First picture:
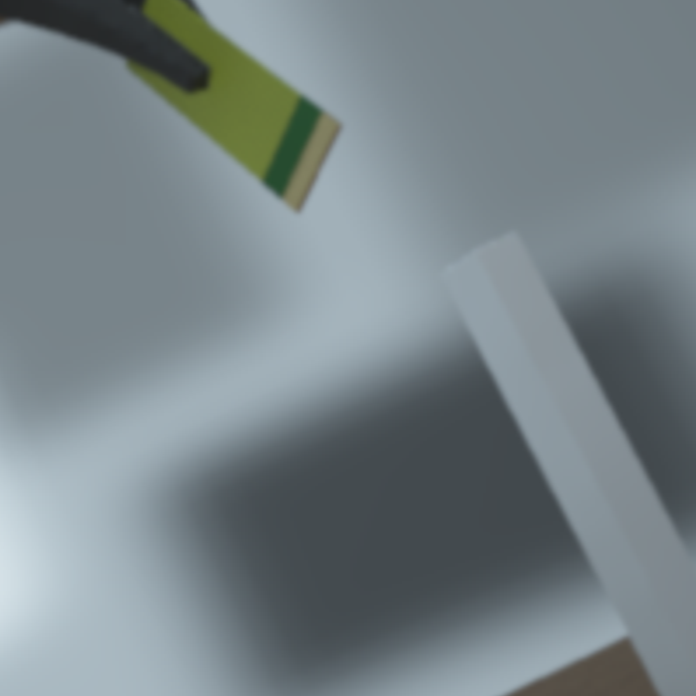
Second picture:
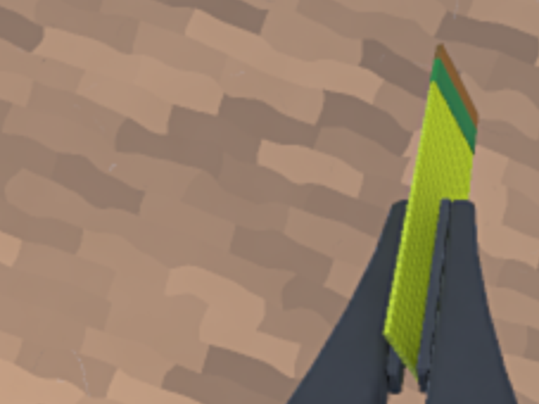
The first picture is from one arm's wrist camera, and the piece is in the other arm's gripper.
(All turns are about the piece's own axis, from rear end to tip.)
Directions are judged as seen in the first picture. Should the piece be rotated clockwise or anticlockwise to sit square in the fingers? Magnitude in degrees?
Anticlockwise, 19°
